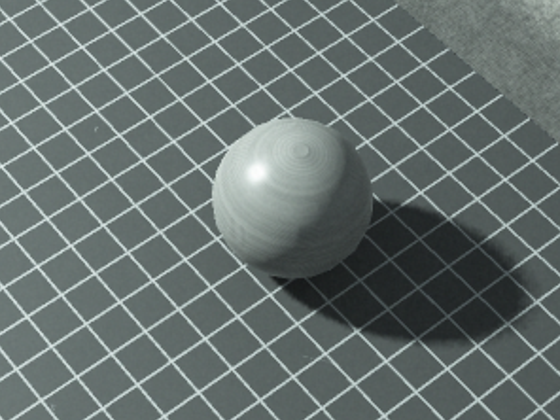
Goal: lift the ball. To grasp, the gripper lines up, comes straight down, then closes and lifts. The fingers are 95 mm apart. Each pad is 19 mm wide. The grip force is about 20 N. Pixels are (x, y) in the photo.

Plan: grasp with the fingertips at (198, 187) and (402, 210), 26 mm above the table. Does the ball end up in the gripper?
Yes
